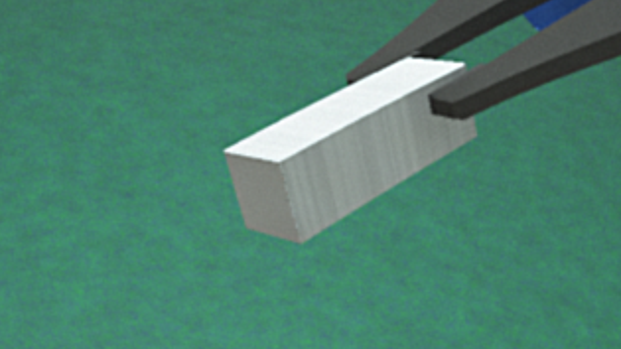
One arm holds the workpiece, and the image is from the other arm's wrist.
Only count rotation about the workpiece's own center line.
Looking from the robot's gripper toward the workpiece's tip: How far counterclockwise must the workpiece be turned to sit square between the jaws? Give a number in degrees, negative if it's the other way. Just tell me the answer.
4

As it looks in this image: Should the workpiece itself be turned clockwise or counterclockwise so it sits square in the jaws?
clockwise
